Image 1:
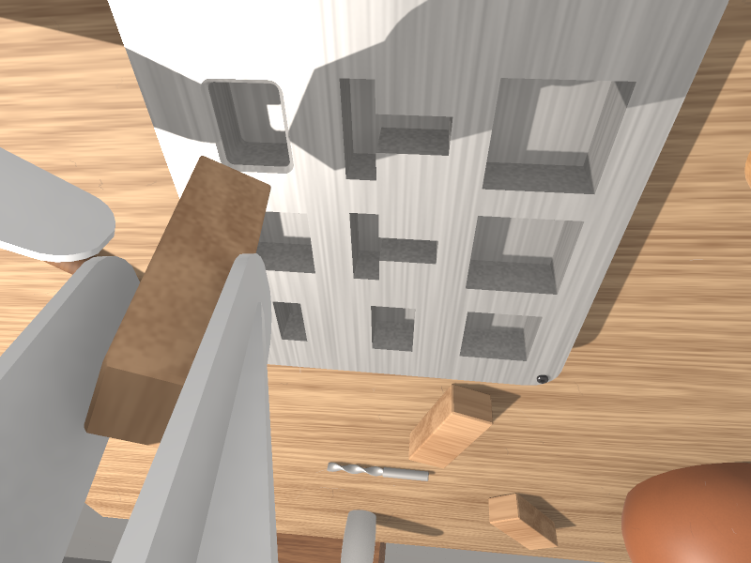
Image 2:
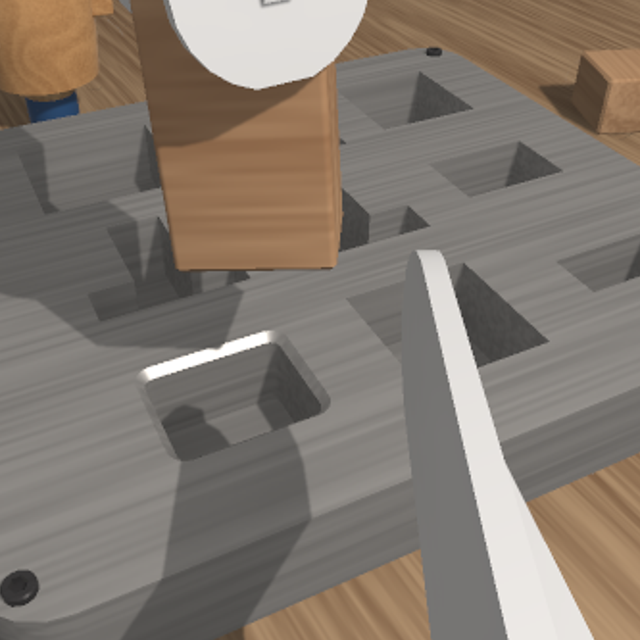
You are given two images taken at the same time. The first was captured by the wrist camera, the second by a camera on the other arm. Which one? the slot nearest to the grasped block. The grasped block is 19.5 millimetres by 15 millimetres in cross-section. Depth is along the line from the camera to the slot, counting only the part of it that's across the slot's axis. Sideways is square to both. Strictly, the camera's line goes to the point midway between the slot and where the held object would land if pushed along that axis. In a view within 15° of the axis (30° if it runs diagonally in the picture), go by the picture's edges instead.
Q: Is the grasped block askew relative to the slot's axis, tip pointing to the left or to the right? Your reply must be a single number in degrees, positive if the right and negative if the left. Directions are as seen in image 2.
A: +3
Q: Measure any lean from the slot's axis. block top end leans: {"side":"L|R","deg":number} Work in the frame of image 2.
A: {"side":"L","deg":3}
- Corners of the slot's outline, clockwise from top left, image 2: (140, 376), (275, 333), (326, 405), (179, 457)
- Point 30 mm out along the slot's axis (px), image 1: (204, 199)
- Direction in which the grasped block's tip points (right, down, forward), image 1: [-0.03, -0.69, 0.72]
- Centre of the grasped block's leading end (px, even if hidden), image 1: (223, 203)
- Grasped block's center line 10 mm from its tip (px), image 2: (255, 170)
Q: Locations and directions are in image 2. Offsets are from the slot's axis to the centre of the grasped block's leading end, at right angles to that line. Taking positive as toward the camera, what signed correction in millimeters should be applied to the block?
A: +2.1 mm
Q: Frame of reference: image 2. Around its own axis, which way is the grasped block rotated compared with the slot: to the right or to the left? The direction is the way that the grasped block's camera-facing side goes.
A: Left
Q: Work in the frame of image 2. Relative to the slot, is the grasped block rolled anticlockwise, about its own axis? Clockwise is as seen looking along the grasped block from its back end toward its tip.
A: No
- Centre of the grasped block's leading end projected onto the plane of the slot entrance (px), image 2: (268, 377)
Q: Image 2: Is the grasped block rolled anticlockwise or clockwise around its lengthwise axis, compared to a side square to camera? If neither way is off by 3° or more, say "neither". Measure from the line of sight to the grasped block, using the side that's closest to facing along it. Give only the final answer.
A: Clockwise
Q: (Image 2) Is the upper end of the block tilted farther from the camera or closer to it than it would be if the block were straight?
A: farther
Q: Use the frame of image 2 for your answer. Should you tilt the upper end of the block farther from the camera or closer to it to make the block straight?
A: closer
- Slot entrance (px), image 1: (249, 129)
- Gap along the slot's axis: 23.3 mm
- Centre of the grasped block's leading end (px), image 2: (263, 244)
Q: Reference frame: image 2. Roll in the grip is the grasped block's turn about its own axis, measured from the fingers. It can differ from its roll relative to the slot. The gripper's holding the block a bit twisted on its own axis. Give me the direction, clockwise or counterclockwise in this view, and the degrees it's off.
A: Clockwise, 31°
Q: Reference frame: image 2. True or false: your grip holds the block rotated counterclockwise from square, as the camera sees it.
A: False
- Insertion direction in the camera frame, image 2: [0.00, 0.78, 0.63]
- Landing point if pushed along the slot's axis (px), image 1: (254, 150)
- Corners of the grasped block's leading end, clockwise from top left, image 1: (203, 156), (268, 185), (239, 244), (180, 221)
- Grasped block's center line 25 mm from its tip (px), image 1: (195, 284)
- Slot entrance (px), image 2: (231, 390)
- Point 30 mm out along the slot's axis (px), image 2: (217, 209)
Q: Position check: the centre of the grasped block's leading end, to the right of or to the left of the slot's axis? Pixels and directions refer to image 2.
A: Right
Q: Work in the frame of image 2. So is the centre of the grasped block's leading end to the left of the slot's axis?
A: No
